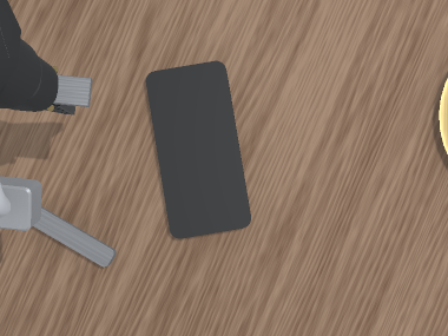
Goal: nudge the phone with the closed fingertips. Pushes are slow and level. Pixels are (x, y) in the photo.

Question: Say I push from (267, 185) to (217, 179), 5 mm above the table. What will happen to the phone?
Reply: It slides, and turns clockwise by about 15° (seen from above).
